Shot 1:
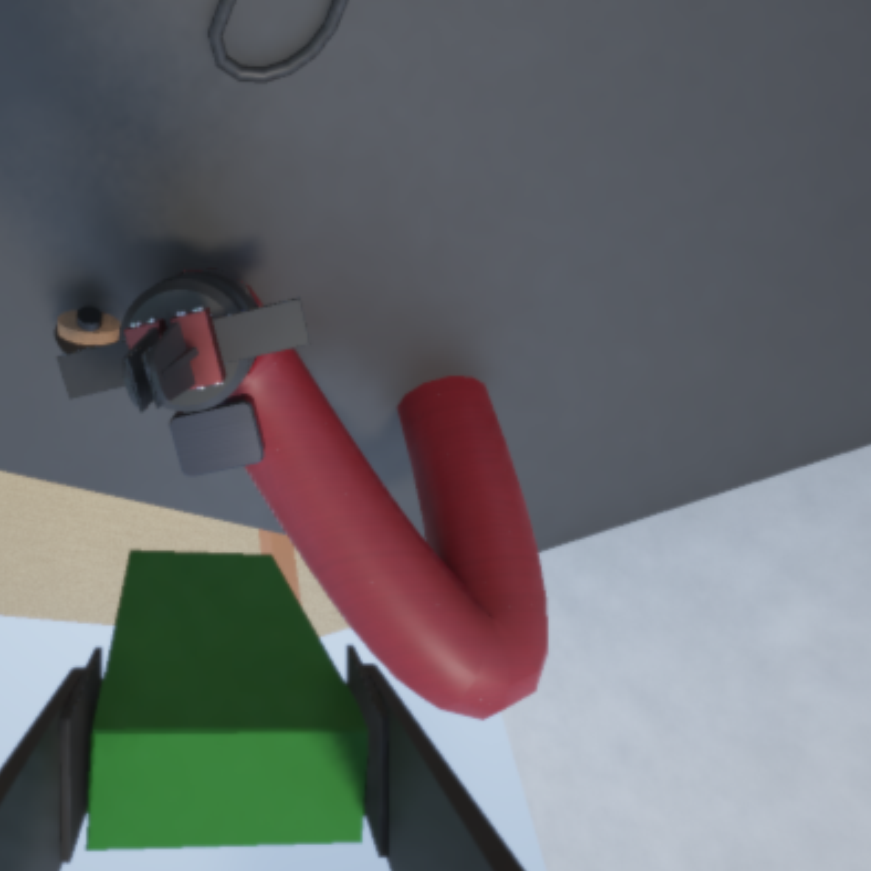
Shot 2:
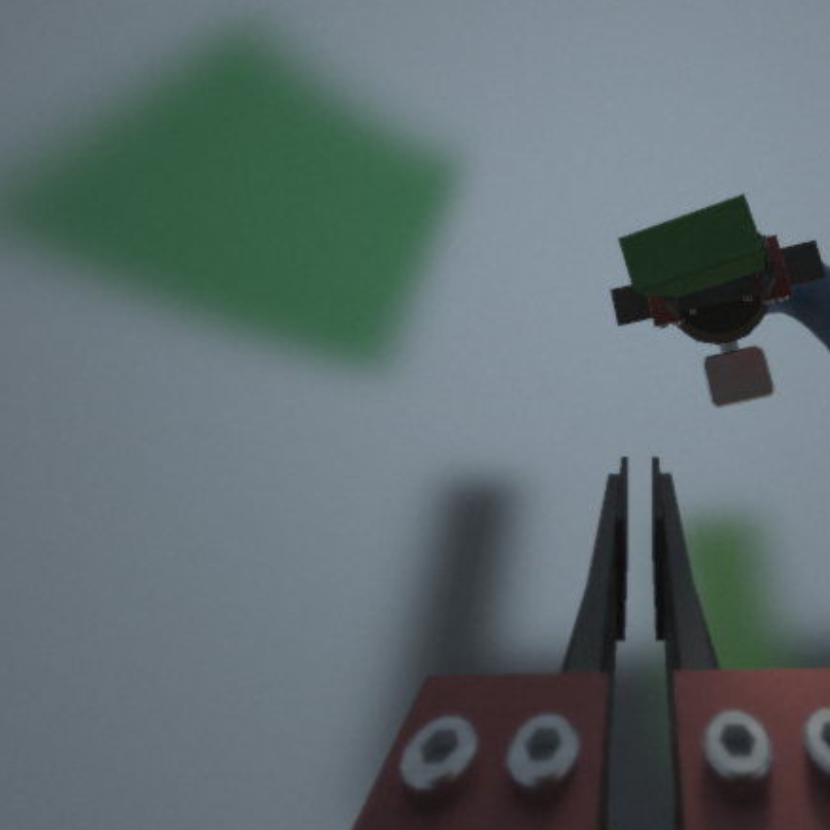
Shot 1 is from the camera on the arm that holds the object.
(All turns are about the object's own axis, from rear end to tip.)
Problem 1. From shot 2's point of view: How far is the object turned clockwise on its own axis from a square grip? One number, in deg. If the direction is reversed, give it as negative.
-4.1
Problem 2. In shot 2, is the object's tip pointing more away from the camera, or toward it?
Toward
